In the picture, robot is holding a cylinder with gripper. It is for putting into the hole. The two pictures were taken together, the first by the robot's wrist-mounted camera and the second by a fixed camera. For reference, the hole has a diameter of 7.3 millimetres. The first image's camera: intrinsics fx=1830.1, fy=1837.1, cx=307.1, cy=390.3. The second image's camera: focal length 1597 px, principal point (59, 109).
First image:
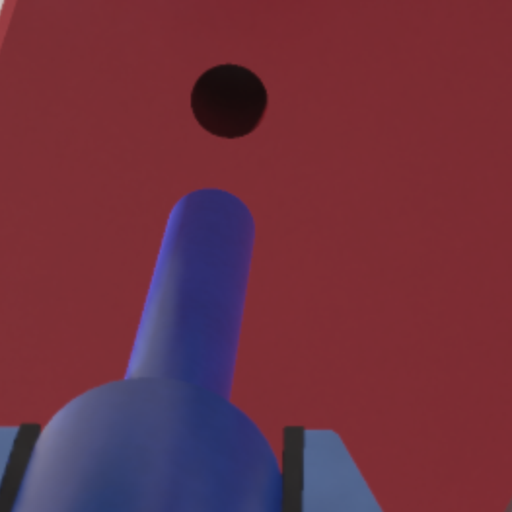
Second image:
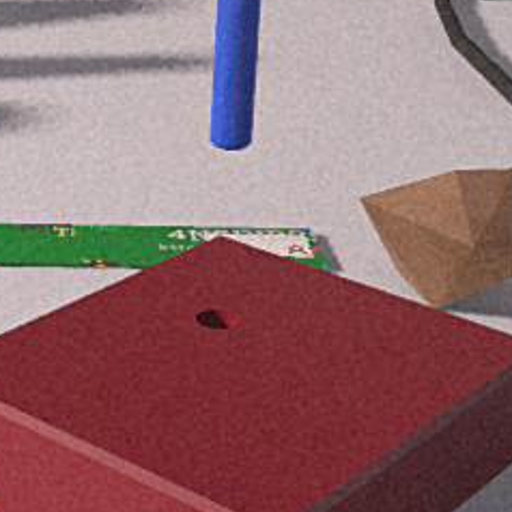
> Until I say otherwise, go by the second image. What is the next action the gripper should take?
It's lined up and straight, so push it straight in.
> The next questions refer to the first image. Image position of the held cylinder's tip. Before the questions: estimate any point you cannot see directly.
(212, 226)
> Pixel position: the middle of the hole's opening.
(229, 101)
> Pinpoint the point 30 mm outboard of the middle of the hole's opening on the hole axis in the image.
(211, 223)
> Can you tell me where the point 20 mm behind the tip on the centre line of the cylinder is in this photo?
(190, 329)
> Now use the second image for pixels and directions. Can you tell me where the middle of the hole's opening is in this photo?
(217, 319)
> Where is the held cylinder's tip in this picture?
(230, 145)
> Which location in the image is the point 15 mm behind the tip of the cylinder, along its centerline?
(235, 55)
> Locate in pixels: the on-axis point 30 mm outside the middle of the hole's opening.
(229, 150)
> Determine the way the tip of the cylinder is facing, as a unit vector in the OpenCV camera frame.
[-0.03, 0.96, 0.28]
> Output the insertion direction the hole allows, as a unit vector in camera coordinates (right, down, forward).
[-0.04, 0.95, 0.31]
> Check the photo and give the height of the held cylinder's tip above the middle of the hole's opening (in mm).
30.8
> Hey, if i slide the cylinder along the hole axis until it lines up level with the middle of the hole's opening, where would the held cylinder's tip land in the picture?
(217, 319)
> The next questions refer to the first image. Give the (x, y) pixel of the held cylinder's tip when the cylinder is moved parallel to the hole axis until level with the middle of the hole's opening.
(230, 100)
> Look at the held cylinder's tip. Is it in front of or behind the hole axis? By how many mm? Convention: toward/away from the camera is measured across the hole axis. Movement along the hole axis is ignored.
0.1 mm in front
